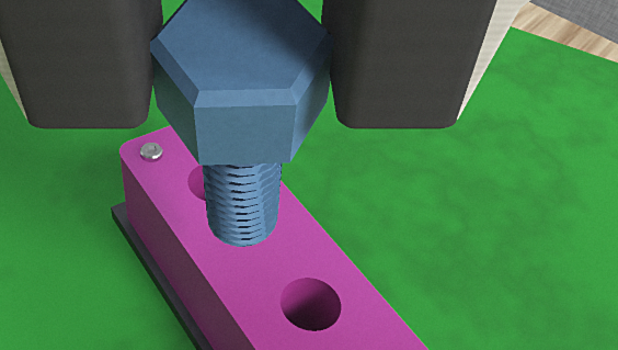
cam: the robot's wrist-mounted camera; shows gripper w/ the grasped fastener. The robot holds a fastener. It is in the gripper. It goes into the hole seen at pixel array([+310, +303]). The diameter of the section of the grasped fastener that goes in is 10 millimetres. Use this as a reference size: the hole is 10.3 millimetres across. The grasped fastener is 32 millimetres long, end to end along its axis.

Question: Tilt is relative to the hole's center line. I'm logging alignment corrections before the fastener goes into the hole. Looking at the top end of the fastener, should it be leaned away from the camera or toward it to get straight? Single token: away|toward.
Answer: away
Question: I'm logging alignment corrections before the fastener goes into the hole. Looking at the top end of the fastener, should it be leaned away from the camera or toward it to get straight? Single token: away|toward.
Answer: away
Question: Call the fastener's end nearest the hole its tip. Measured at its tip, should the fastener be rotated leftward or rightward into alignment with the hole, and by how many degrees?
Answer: Leftward, 3°
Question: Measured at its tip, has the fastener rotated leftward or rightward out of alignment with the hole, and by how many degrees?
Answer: Rightward, 3°
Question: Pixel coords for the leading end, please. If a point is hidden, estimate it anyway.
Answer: (242, 217)
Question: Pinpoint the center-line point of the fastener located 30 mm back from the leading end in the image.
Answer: (242, 53)
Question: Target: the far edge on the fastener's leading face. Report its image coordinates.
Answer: (249, 189)
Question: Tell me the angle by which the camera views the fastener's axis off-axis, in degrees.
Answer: 31°
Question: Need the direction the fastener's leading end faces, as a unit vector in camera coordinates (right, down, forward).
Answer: [0.00, 0.50, 0.87]
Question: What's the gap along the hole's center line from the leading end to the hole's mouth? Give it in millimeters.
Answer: 21.2 mm
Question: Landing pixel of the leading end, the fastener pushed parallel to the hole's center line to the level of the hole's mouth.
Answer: (232, 296)
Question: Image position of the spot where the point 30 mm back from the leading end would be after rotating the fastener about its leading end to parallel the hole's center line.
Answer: (265, 28)
